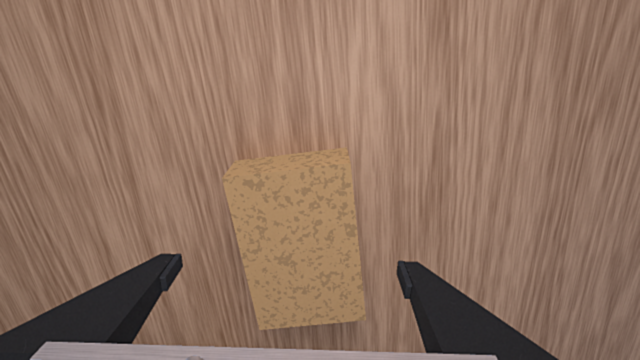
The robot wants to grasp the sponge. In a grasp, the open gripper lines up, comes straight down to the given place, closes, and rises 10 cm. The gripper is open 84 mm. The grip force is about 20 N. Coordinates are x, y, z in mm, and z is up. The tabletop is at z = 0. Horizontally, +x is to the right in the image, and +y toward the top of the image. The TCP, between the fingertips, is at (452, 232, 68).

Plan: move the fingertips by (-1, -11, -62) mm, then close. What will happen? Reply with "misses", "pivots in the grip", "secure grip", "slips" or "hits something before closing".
secure grip

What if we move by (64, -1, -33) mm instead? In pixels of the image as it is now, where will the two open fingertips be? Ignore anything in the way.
(342, 222) and (516, 227)

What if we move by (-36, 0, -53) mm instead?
(154, 201) and (310, 206)
